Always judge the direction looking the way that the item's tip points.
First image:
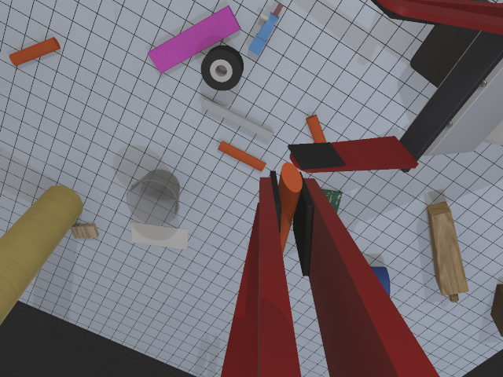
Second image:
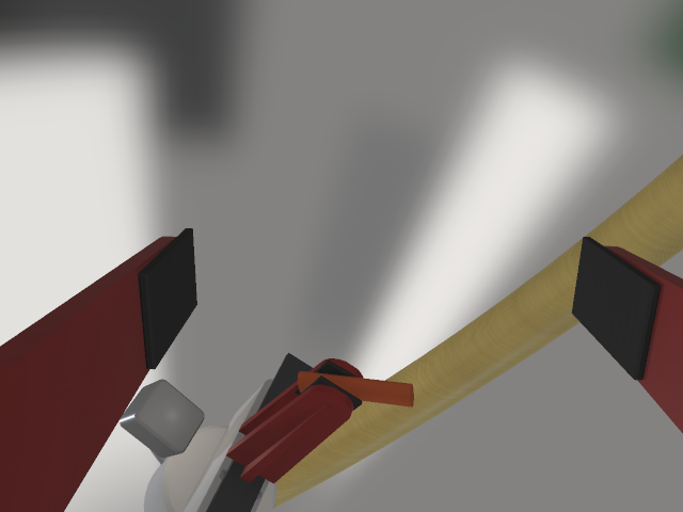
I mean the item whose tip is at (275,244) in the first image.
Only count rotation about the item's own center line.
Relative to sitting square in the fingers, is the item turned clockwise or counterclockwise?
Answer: Counterclockwise
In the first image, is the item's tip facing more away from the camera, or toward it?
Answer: Away
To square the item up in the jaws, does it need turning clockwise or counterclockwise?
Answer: Clockwise
